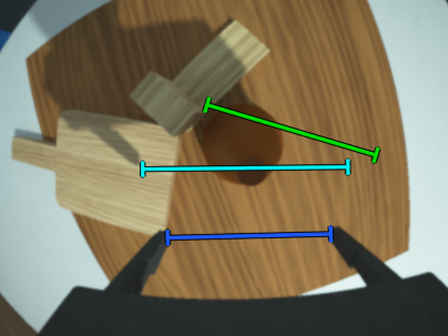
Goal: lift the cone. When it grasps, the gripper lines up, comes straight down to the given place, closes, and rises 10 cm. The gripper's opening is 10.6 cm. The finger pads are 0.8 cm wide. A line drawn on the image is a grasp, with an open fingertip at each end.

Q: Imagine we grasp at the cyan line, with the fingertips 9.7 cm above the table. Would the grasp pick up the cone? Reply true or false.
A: true
